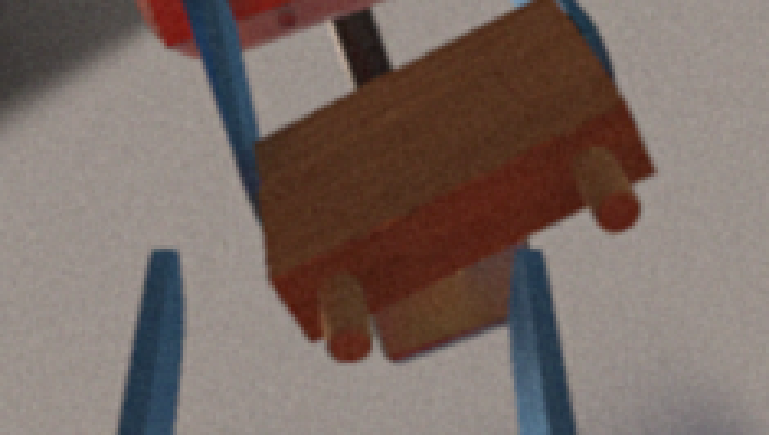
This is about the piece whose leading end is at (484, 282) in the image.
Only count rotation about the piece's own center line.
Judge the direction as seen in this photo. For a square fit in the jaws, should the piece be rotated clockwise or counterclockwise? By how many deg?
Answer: 9.5 degrees clockwise
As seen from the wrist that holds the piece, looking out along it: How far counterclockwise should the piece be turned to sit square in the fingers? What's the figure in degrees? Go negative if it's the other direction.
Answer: 9.5
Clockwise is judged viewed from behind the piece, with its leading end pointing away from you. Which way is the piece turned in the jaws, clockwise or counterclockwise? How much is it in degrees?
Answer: 9.5 degrees clockwise
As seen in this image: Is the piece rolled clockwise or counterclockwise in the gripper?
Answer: counterclockwise
